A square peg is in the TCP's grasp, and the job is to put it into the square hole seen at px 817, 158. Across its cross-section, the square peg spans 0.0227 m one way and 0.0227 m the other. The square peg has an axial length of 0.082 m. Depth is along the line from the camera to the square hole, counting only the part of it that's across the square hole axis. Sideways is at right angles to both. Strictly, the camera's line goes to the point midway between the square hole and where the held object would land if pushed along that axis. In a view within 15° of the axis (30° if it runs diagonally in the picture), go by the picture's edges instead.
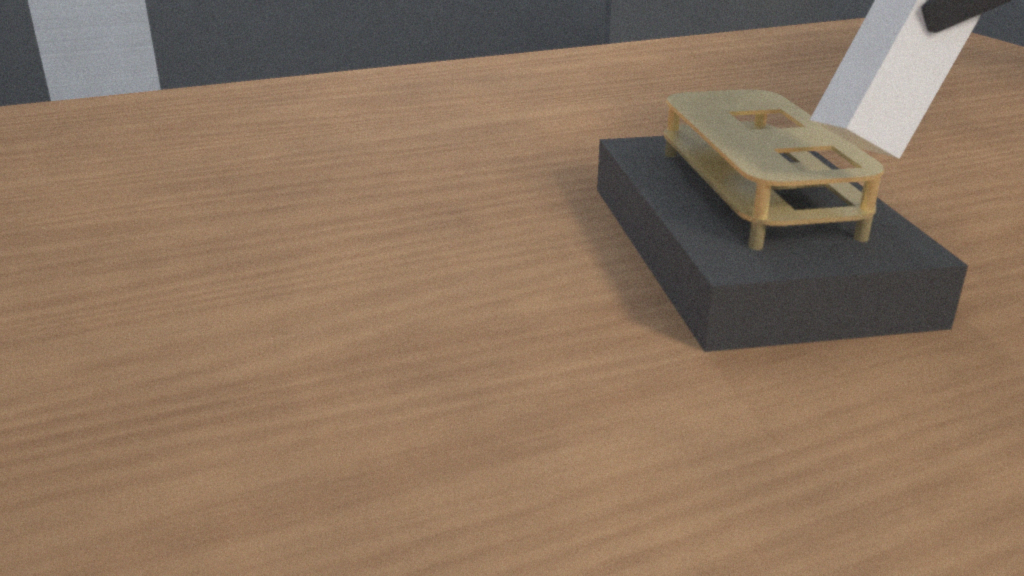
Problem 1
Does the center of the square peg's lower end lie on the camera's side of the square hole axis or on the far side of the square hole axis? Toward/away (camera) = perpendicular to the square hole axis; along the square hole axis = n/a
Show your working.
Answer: Tip at (853, 138), square hole at (817, 158)
Gap along the axis ≈ 14.2 mm
Pushed straight in, it lands at (846, 178)
Its miss has a component of 17.2 px towards the camera
Scale that way ≈ 0.98 px/mm
Offset = 17.2 / 0.98 = 17.6 mm
=> camera's side
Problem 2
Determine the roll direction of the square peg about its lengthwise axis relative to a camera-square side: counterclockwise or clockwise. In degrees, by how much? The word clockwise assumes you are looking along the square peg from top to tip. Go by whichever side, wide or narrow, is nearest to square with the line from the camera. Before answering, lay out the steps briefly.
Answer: Across its tip, its midline runs from (827, 124) to (879, 153)
Square to the camera, that would run from (821, 124) to (885, 153)
So it's rolled about 33° counterclockwise
=> counterclockwise, 33°
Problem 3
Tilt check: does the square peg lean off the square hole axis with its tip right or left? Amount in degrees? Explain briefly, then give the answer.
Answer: Tip at (853, 138)
30 mm back along its center line: (899, 55)
If it were straight, that would be at (869, 48)
The difference has a component of 32.0 px right
At about 3.3 px/mm, that's 32.0 / 3.3 = 9.7 mm
Its top leans asin(9.7 / 30) = 19° that way, so its tip points left
=> left, 19°
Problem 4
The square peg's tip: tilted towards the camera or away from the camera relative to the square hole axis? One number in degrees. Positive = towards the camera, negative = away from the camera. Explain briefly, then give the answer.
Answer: If it were straight, the square peg would be seen about 72° from end-on
It's seen about 97° from end-on
Its top leans 97 - 72 = 25° away from the camera, so its tip points towards the camera
=> 25
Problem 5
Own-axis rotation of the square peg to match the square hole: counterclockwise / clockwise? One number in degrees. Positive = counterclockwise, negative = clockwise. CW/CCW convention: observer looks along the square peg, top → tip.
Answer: 0
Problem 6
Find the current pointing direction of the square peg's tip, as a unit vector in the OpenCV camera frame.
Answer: [-0.44, 0.88, 0.16]
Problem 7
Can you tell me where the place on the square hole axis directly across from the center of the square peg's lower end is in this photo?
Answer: (823, 119)
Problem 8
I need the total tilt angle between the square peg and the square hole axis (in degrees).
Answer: 31°
